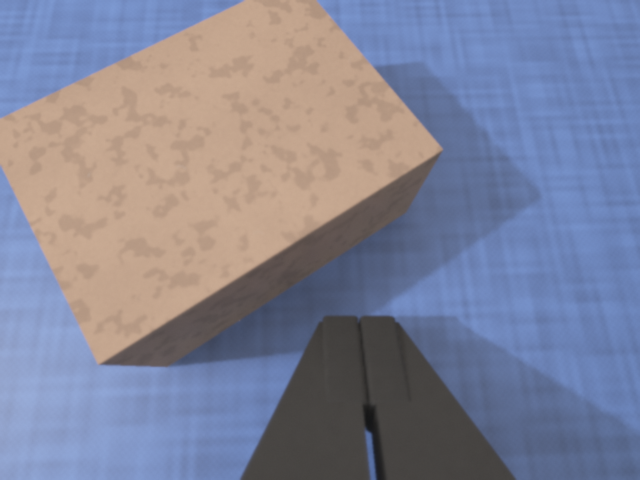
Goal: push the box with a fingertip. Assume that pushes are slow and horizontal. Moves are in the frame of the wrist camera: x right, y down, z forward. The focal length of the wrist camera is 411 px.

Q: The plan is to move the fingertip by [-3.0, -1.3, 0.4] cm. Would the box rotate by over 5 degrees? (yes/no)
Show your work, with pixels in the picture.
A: The push goes from [357, 330] to [224, 268].
In the picture, it goes mostly left.
The center of mass is at [229, 177]. Projected to the push's height, it's at [232, 184].
The push's line passes below the center of mass.
Pushing left, below the center of mass, turns it clockwise.
Answer: yes
